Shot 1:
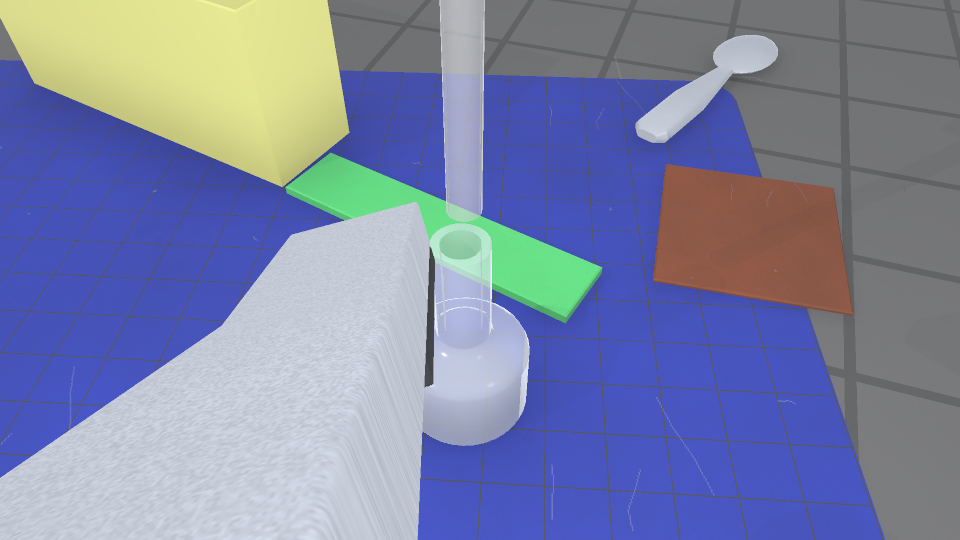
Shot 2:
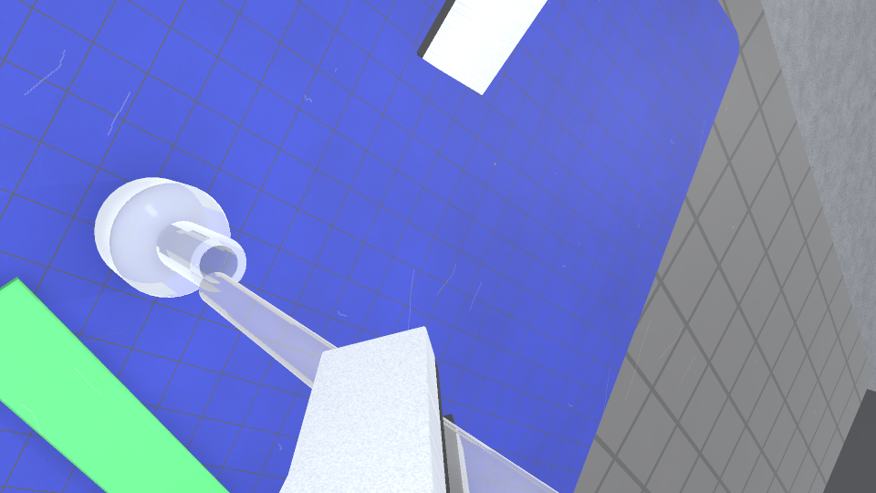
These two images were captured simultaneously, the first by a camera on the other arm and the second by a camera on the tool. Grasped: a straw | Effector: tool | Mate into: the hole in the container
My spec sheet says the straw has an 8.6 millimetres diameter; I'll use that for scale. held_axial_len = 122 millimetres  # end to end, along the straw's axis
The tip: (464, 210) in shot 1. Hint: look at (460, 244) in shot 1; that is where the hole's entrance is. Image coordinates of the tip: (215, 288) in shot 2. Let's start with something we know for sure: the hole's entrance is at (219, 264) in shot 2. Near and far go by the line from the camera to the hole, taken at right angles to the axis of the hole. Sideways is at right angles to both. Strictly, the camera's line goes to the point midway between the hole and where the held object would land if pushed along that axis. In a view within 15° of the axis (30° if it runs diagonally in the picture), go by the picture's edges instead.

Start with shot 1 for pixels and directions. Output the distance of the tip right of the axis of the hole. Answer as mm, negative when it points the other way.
1
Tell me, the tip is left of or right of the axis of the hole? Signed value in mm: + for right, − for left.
1
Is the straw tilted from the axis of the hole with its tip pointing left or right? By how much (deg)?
Left, 0.8 deg
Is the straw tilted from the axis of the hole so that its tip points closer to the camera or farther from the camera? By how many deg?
Closer, 1.8 deg
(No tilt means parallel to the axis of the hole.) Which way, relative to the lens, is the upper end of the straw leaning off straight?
Away from the lens
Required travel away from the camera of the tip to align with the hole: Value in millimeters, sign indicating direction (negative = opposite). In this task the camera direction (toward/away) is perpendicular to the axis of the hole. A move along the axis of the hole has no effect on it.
-6
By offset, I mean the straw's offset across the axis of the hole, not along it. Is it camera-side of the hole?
No.
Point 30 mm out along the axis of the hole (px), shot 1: (456, 141)
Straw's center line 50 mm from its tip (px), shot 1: (462, 6)
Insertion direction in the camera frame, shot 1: [0.01, 0.70, 0.72]
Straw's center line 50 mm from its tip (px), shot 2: (299, 349)
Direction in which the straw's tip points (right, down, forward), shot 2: [-0.60, -0.19, 0.77]
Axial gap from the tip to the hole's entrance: 6 mm
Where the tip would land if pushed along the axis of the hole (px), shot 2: (207, 283)
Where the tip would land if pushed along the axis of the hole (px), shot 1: (464, 228)
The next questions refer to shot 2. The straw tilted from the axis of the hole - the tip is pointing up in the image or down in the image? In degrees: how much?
Up, 2.0 deg
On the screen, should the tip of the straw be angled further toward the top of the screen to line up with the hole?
No
